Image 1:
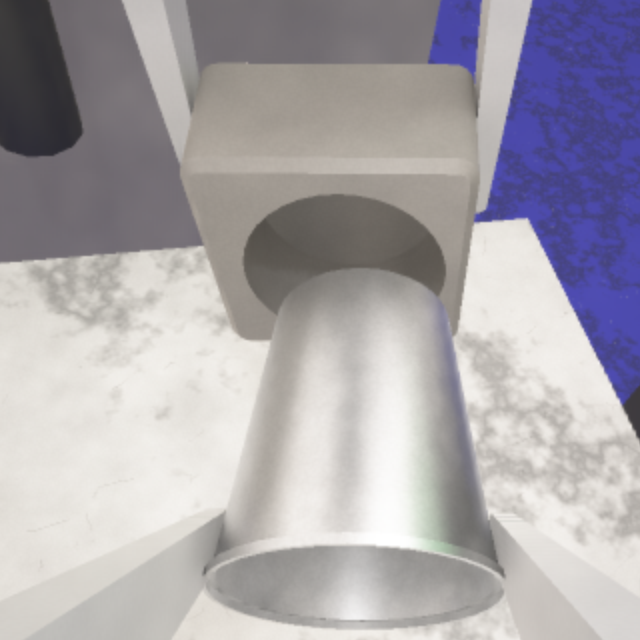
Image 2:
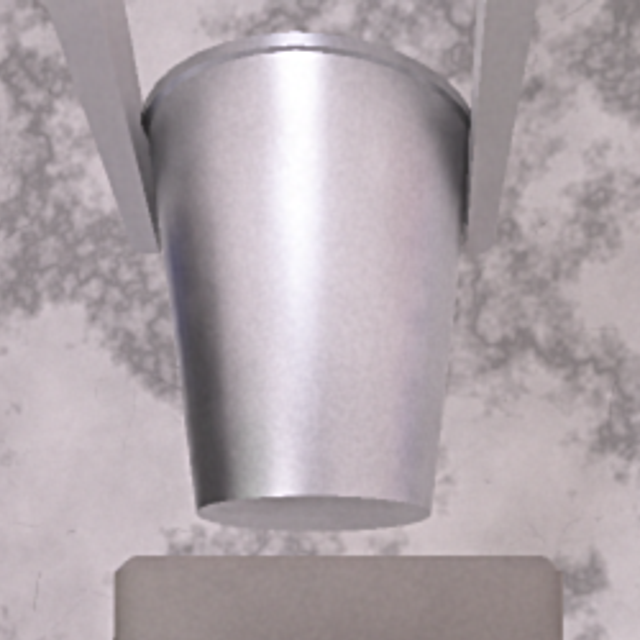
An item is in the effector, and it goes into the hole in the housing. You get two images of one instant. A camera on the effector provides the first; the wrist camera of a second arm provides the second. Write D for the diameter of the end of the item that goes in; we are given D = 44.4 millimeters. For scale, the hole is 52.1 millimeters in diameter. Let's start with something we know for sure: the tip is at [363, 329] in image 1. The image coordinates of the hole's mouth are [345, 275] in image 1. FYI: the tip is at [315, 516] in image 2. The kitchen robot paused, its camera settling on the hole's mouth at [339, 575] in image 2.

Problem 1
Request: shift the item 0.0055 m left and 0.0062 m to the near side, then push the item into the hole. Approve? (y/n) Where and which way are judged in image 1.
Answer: Yes. It's already straight, so go ahead.
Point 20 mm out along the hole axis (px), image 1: [341, 338]
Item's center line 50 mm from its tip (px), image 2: [313, 257]
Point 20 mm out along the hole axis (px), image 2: [339, 467]
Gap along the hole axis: 0.0120 m
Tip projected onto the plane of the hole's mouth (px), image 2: [315, 578]
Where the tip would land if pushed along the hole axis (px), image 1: [365, 293]
